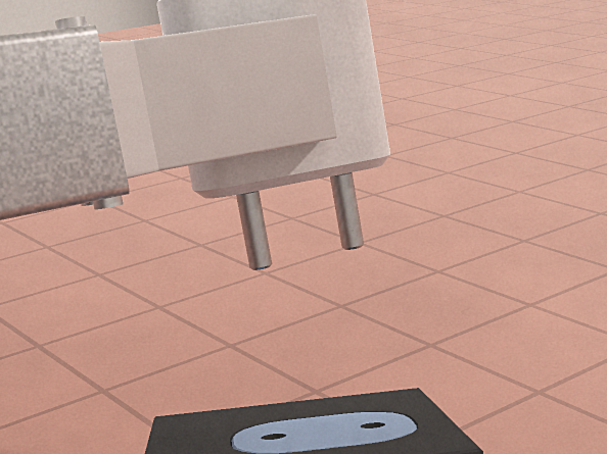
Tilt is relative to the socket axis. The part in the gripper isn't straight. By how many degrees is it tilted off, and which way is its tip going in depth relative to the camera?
4°, tip away from the camera
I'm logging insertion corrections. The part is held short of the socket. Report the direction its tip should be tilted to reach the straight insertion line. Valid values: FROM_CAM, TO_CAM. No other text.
TO_CAM
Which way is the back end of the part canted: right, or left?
It's canted left.
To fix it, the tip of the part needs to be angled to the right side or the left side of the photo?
It needs to be angled to the left side.
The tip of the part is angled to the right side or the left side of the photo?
It is angled to the right side.
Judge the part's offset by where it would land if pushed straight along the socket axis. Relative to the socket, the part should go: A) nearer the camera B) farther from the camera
A
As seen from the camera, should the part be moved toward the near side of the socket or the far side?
near
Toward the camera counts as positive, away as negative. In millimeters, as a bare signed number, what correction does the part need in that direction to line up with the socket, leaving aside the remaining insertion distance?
7
